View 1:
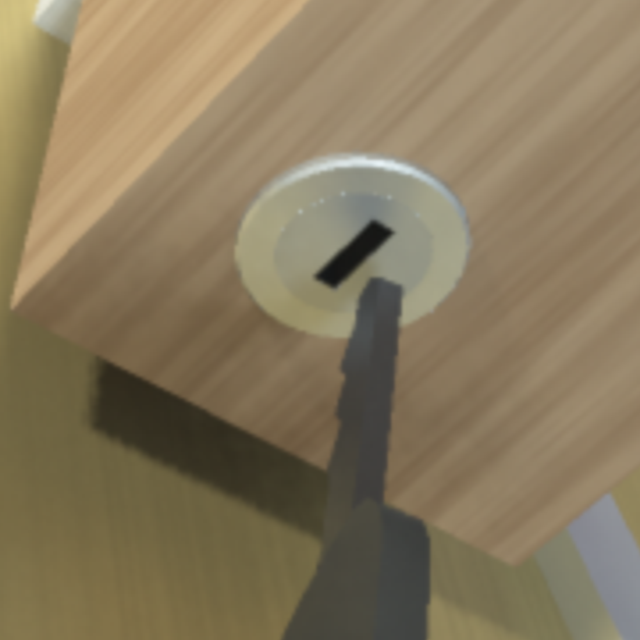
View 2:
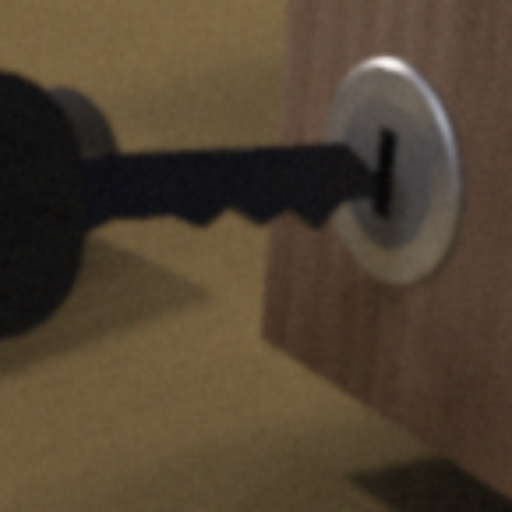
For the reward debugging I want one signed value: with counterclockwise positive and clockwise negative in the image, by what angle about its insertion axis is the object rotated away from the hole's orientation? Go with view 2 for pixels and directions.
16.3°
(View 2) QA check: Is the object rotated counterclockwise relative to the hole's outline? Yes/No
Yes
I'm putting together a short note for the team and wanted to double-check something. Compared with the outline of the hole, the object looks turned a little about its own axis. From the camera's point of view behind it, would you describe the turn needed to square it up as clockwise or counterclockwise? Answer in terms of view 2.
Clockwise
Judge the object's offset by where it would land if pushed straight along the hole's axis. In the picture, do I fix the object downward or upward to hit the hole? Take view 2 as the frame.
Fix it upward in the picture.
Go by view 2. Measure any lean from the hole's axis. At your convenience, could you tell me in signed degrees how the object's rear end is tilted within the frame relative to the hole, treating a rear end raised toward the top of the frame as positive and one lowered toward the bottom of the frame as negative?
+5.1°
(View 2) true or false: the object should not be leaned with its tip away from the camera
false
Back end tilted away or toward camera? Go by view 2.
away
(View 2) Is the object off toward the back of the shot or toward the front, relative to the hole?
Toward the front
